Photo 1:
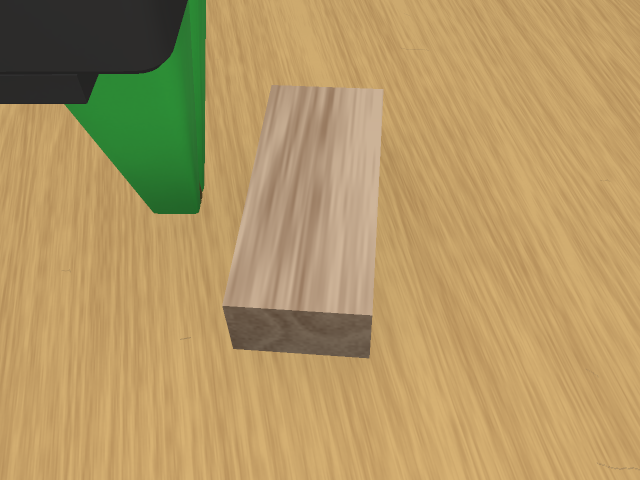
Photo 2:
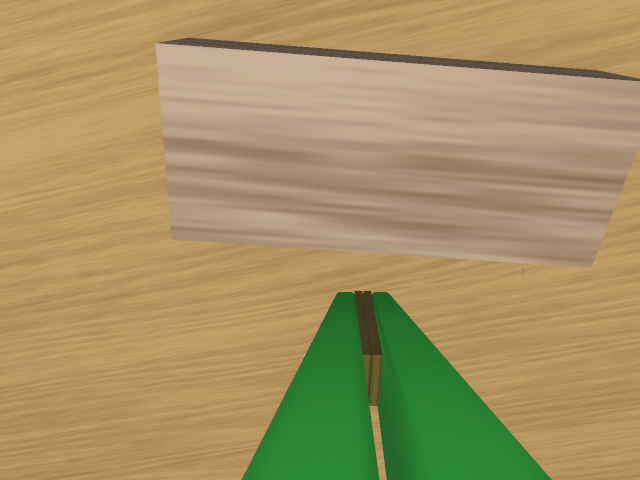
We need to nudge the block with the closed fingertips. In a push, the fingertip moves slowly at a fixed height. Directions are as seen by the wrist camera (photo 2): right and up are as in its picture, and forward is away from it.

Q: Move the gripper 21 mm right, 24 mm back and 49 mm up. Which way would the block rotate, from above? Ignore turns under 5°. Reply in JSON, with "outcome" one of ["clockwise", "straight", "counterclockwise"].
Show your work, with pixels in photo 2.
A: The push goes from [361, 312] to [483, 72].
In photo 2, it goes mostly up.
The center of mass is at [389, 152].
The push's line passes right of the center of mass.
Pushing up, right of the center of mass, turns it counterclockwise.
Answer: {"outcome": "counterclockwise"}

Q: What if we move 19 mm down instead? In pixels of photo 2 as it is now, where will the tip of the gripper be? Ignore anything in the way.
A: [361, 391]

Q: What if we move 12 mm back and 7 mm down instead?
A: [366, 356]

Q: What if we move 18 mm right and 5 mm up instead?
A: [437, 291]

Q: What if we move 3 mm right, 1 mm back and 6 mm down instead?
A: [375, 340]

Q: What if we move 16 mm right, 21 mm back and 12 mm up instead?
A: [452, 269]
